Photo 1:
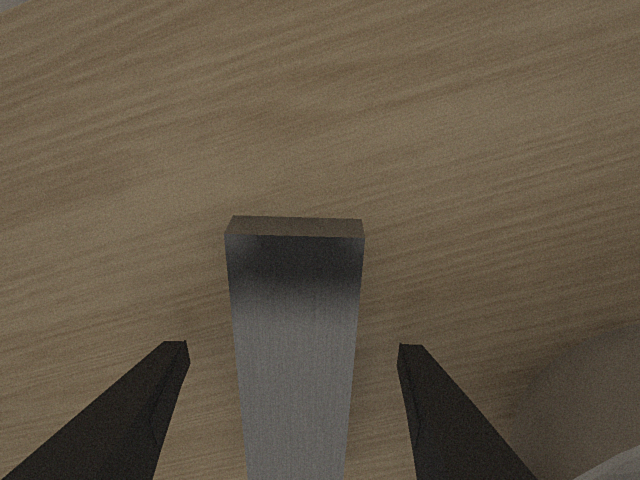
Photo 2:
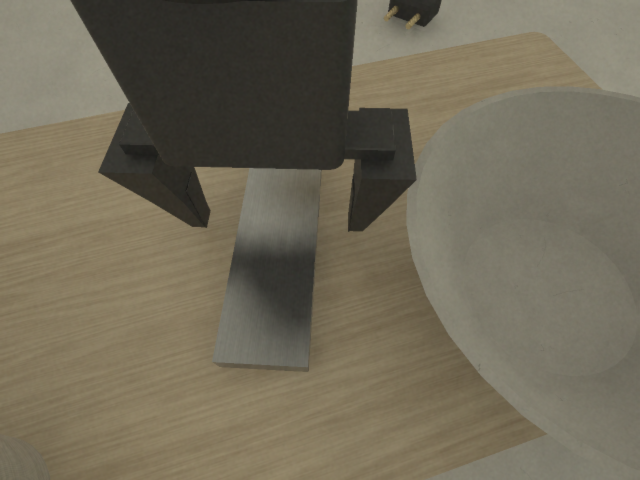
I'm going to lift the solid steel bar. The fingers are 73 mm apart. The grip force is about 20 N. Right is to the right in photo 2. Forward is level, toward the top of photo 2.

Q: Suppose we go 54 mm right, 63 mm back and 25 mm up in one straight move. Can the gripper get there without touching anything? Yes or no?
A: No
